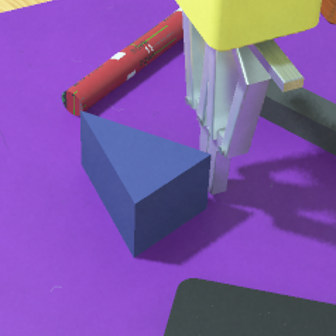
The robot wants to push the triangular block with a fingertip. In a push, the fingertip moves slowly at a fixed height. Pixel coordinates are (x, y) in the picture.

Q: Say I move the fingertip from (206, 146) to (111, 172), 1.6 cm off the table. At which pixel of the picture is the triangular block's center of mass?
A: (140, 182)

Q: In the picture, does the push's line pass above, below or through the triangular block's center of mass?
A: Above it

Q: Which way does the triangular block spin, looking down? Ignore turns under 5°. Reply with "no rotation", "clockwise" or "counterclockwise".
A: counterclockwise
